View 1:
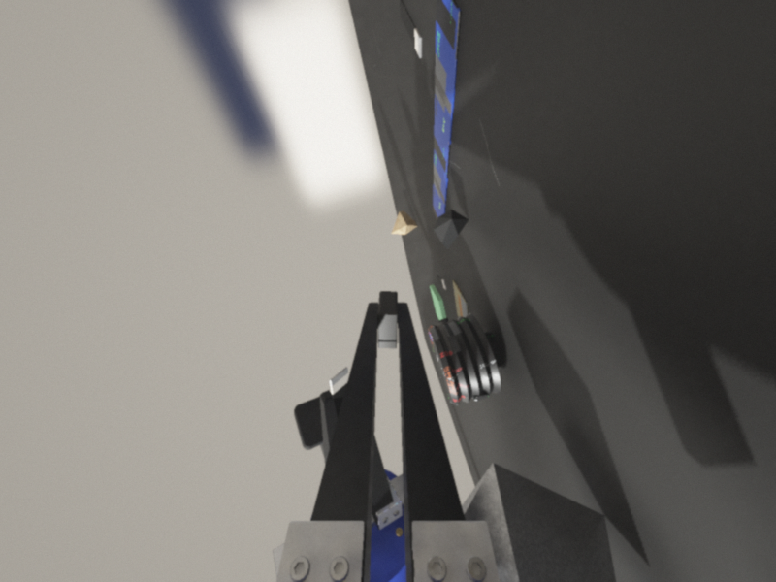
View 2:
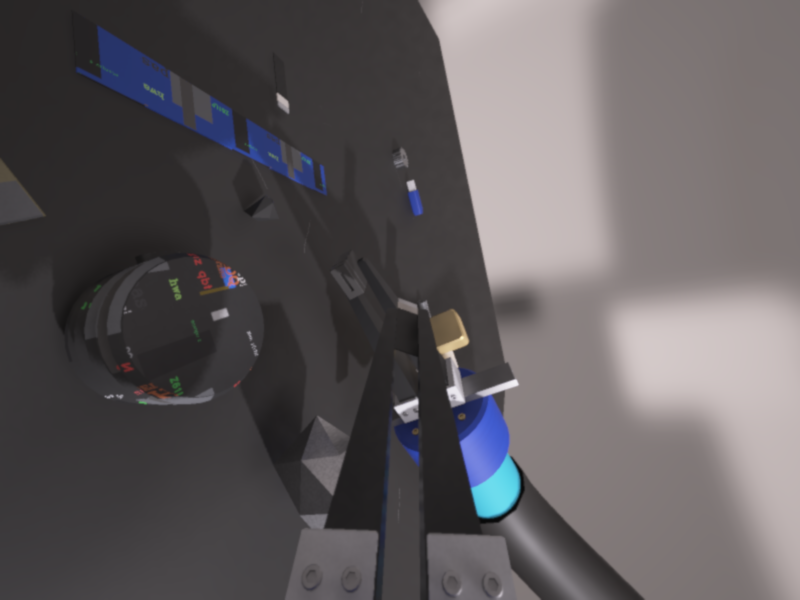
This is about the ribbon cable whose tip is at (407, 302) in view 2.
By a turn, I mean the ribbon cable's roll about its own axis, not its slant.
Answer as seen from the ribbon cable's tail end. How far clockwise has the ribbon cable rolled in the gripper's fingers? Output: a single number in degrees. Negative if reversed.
21.5
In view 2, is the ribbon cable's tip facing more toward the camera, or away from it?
away
